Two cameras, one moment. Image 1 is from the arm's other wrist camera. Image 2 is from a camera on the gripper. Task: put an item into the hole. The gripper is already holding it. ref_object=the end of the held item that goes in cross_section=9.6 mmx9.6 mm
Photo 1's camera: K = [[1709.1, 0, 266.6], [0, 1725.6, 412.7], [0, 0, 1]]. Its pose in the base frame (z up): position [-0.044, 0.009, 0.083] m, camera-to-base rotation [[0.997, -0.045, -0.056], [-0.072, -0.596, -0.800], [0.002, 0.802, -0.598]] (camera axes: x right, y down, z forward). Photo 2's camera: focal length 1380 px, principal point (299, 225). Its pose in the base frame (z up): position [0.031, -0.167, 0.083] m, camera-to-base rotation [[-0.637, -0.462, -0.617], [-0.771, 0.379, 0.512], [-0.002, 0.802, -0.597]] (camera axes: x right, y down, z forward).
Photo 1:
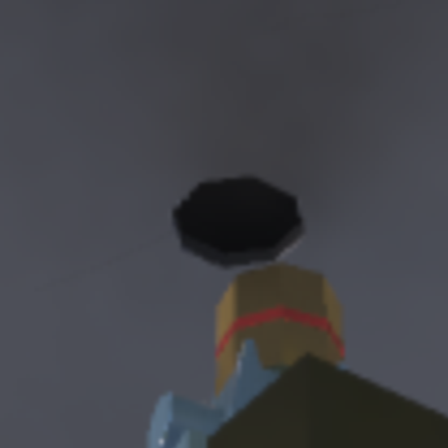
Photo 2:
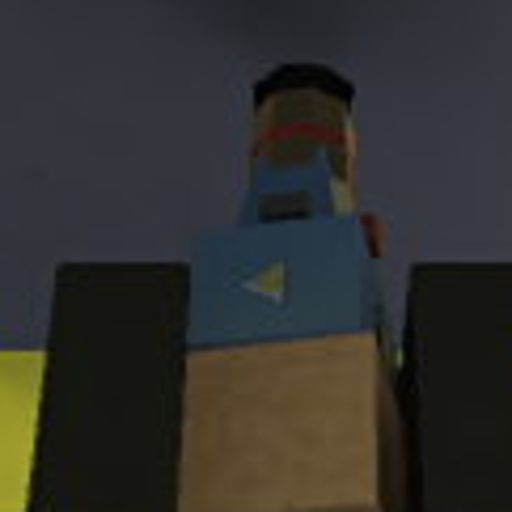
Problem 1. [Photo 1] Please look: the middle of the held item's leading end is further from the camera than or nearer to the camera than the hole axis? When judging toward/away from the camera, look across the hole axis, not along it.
Further

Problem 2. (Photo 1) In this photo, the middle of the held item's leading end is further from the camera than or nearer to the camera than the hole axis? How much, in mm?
2.4 mm further
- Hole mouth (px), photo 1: (238, 224)
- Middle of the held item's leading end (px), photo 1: (279, 301)
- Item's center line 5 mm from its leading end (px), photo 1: (280, 348)
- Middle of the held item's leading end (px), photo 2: (302, 119)
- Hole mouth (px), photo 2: (303, 99)
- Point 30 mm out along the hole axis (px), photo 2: (302, 338)
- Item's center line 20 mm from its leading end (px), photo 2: (301, 281)
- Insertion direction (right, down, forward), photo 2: [0.00, -0.80, 0.60]
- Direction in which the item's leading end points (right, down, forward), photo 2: [0.01, -0.80, 0.60]
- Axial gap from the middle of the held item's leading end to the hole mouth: 6.5 mm
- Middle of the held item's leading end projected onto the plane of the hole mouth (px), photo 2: (302, 72)
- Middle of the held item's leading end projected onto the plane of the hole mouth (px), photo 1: (279, 243)
